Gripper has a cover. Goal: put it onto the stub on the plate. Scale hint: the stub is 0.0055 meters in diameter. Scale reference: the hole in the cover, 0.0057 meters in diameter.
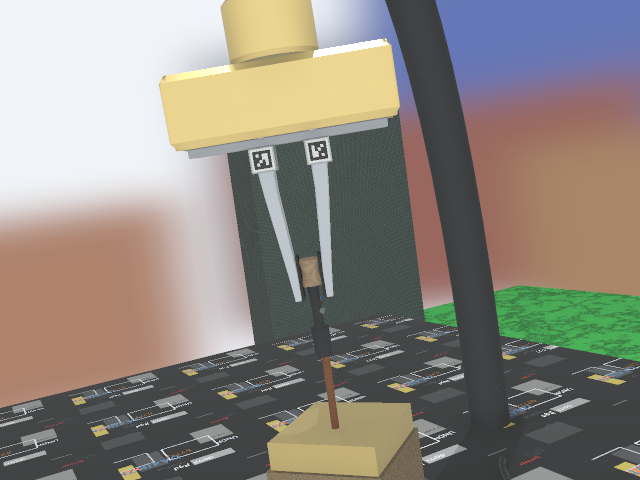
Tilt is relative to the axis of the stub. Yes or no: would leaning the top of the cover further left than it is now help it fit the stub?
no
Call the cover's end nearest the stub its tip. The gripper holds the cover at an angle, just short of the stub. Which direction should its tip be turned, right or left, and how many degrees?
Left, 2 degrees
